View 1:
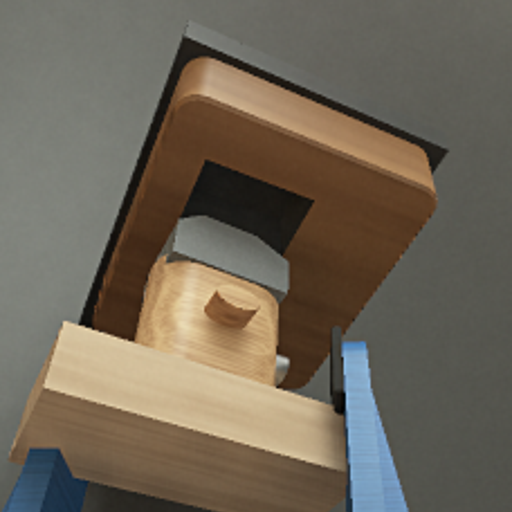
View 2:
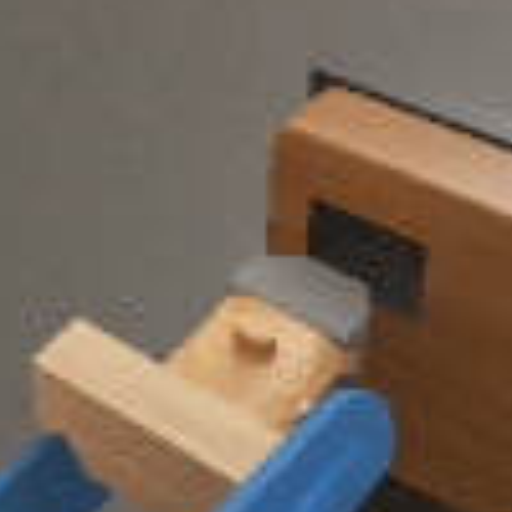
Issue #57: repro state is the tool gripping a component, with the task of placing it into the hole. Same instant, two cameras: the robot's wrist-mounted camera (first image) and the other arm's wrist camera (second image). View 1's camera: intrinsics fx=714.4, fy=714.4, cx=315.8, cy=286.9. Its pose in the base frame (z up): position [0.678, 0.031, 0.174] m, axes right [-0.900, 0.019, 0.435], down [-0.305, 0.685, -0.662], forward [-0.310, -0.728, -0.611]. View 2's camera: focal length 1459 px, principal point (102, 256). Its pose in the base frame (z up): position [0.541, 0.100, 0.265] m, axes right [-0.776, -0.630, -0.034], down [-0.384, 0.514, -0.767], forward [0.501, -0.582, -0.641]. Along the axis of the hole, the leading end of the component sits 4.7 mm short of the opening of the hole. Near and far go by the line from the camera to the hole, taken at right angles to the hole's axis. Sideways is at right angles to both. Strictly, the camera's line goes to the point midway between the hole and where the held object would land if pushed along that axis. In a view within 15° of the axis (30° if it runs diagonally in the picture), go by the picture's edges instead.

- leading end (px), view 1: (221, 239)
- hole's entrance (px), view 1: (245, 212)
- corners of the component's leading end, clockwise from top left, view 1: (203, 214), (256, 235), (238, 262), (187, 242)
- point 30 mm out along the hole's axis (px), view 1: (237, 302)
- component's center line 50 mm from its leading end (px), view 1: (197, 423)
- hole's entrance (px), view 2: (363, 258)
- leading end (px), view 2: (335, 288)
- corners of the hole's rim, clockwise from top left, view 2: (310, 195), (428, 245), (417, 322), (304, 270)
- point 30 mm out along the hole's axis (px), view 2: (280, 340)
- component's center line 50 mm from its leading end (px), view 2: (190, 445)
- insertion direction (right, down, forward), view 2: [0.63, -0.51, 0.58]
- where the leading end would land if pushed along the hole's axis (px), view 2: (347, 275)
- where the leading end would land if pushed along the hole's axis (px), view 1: (222, 226)
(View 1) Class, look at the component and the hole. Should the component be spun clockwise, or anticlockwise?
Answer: anticlockwise
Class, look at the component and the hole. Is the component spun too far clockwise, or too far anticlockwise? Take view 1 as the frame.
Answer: clockwise
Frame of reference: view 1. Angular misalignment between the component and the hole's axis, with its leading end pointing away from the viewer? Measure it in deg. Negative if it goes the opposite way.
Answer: -4
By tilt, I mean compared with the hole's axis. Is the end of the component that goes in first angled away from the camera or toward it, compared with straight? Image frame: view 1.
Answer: toward
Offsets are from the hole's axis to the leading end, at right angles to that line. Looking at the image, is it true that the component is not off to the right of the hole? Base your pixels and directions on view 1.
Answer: Yes
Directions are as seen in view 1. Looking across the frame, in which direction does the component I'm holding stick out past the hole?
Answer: To the left.
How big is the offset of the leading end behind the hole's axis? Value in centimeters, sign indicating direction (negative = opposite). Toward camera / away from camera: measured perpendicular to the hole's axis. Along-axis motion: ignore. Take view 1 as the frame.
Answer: +0.5
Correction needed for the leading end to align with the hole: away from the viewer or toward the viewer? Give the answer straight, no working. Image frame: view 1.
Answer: toward
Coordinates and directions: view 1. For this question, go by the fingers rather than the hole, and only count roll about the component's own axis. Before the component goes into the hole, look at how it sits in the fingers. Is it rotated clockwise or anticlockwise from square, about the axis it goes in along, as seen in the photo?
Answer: It's rotated clockwise from square.
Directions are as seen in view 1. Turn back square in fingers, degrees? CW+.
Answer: -29°
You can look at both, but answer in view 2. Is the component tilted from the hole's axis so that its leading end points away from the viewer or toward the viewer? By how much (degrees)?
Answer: toward, 3 degrees
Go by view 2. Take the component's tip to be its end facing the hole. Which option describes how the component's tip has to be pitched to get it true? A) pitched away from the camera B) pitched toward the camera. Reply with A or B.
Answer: A
